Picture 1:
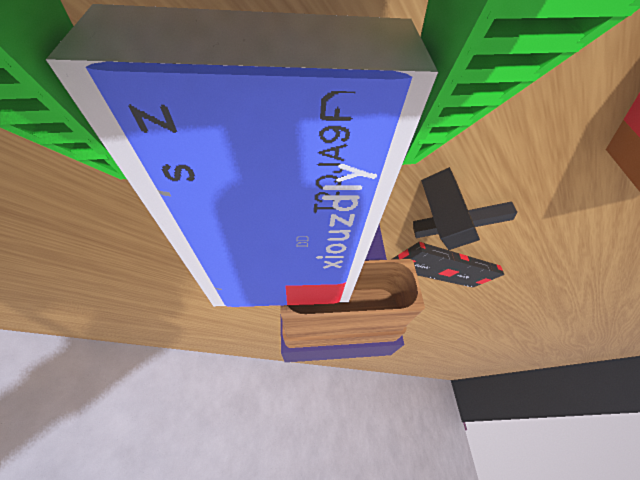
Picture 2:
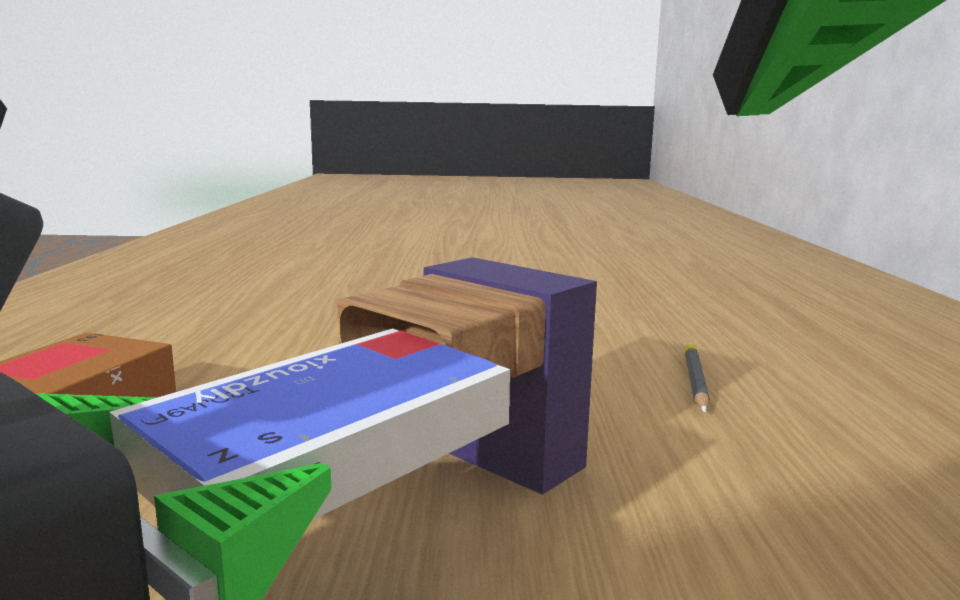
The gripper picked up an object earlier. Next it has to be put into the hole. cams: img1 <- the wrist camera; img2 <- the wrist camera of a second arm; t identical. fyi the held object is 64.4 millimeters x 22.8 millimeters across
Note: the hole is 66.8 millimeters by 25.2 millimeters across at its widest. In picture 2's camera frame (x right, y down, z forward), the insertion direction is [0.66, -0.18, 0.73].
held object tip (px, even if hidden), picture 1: (283, 283)
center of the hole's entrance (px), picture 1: (350, 286)
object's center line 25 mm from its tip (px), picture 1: (281, 259)
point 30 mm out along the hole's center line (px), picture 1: (359, 258)
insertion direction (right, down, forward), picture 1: [-0.03, 0.52, 0.86]
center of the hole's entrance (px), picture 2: (390, 345)
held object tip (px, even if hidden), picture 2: (445, 372)
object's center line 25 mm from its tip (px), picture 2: (395, 391)
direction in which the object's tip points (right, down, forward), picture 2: [0.68, -0.20, 0.71]
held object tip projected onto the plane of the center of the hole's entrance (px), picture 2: (448, 371)
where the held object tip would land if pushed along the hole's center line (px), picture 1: (283, 284)
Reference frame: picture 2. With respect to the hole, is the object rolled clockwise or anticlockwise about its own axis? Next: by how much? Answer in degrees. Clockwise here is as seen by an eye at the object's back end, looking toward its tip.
1° clockwise
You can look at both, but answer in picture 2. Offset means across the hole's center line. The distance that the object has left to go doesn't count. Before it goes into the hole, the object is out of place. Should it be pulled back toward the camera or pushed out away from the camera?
Pushed out
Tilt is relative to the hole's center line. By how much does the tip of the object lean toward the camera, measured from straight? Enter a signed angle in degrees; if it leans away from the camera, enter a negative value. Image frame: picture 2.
2°
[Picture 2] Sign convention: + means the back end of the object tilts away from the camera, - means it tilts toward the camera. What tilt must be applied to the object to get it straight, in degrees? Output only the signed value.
-2
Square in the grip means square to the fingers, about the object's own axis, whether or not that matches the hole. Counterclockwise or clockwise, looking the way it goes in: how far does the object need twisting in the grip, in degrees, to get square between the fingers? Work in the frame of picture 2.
counterclockwise, 2 degrees
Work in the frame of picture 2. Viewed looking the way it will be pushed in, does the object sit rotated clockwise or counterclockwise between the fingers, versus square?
clockwise
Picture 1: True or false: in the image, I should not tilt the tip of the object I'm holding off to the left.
True
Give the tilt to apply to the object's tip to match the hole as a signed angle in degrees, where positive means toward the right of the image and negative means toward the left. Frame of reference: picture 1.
+2°
